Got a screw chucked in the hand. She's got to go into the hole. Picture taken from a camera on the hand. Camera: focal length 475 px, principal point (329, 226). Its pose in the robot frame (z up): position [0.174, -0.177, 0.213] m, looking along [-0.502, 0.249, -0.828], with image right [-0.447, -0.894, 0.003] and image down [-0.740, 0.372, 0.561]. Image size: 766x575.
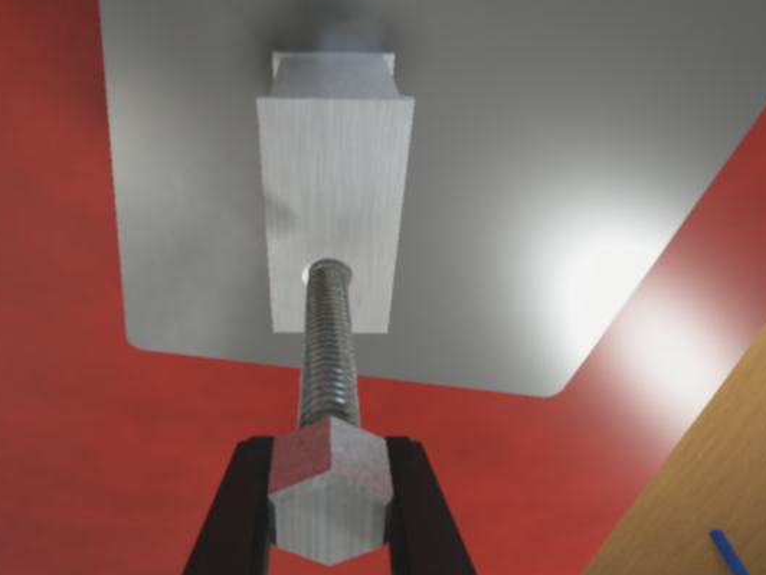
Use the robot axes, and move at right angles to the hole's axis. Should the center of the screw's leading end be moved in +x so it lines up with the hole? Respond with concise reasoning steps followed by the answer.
Move right ≈ 0.2 mm, along [-0.45, -0.89, 0.00]
Move away from the camera ≈ 8.6 mm, along [-0.89, 0.45, 0.00]
x: 0.2 × -0.45 + 8.6 × -0.89 = -7.7 mm
Answer: No
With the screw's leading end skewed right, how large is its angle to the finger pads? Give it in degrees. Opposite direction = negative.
-1
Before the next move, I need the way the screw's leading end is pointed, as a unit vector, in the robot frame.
[-0.15, 0.08, -0.99]
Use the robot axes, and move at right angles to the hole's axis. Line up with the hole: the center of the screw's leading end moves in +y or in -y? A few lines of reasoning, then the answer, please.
Move right ≈ 0.2 mm, along [-0.45, -0.89, 0.00]
Move away from the camera ≈ 8.6 mm, along [-0.89, 0.45, 0.00]
y: 0.2 × -0.89 + 8.6 × 0.45 = 3.7 mm
Answer: +y
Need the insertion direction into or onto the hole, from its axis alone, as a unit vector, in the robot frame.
[0.00, 0.00, -1.00]
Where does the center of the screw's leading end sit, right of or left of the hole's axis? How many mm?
Left, 0.2 mm
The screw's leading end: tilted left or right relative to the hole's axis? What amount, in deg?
0°
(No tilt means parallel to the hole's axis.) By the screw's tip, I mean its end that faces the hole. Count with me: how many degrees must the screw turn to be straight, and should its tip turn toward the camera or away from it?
10 degrees, toward the camera.
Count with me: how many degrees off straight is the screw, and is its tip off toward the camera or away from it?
10 degrees, away from the camera.
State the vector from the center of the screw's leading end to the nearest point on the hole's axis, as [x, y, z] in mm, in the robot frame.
[-7.7, 3.7, 0.0]
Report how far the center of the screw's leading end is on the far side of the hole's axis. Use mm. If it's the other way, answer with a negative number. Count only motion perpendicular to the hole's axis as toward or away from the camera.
-8.6
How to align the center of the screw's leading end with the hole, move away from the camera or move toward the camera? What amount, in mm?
Away, 8.6 mm
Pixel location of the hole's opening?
(327, 277)
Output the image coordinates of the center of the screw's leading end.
(327, 281)
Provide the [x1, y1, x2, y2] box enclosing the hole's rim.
[307, 261, 348, 292]
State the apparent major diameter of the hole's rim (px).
41 px
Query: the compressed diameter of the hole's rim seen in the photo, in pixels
31 px
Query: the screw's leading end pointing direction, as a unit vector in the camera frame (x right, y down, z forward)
[-0.01, -0.41, 0.91]
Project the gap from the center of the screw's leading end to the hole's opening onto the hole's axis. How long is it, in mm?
12.5 mm
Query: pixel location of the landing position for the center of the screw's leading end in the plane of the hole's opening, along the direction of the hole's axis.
(327, 261)
